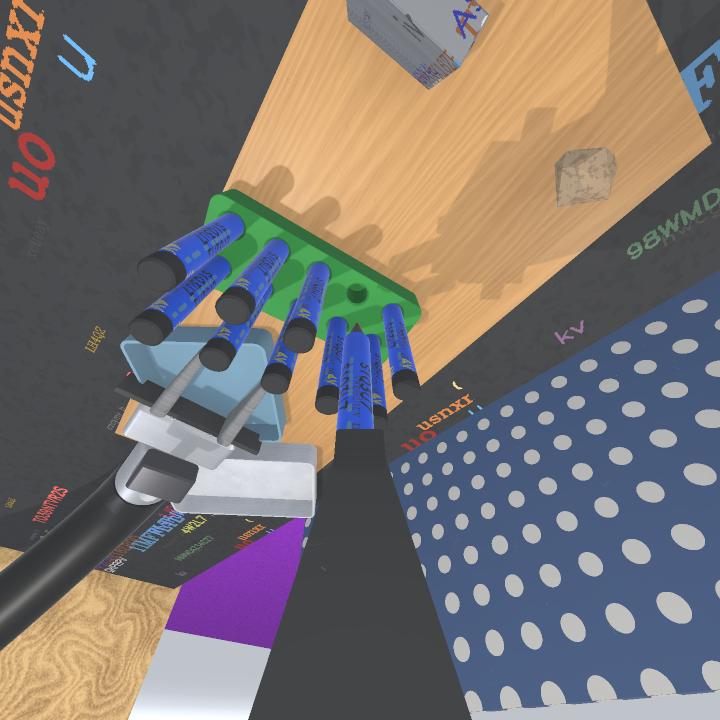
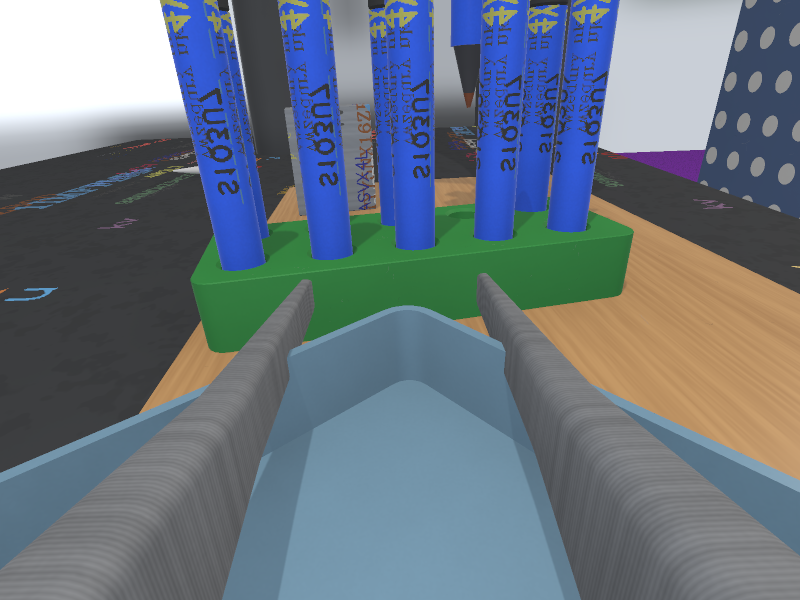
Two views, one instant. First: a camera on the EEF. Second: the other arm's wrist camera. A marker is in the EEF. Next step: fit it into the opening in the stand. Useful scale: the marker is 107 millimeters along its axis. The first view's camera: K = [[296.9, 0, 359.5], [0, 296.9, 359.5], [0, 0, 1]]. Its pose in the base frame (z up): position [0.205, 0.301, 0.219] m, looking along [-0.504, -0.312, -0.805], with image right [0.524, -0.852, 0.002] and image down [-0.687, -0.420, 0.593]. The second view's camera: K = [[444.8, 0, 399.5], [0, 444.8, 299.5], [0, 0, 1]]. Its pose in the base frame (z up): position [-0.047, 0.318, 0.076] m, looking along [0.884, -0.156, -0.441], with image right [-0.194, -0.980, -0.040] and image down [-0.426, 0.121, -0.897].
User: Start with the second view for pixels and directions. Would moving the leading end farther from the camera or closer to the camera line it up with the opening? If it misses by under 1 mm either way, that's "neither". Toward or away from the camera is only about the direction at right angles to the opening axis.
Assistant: neither
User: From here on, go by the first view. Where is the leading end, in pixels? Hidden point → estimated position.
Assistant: (356, 323)
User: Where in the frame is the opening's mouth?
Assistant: (357, 294)
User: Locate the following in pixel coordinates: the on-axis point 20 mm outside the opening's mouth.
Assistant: (356, 307)
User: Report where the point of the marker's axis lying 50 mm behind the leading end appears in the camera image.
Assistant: (356, 378)
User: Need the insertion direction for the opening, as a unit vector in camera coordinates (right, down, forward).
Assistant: [0.00, -0.59, 0.81]
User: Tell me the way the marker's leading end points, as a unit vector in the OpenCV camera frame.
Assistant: [0.00, -0.59, 0.81]
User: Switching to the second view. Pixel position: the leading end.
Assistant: (468, 107)
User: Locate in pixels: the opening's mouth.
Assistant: (465, 213)
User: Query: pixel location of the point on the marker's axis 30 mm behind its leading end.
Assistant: (470, 16)
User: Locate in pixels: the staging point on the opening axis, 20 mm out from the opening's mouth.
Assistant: (466, 164)
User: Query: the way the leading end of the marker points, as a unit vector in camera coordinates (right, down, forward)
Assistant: [0.04, 0.90, 0.44]
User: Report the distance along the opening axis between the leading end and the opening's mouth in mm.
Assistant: 41 mm
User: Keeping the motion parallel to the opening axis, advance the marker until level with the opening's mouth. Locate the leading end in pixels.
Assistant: (465, 213)
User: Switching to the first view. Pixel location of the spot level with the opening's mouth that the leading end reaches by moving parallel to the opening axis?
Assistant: (357, 294)
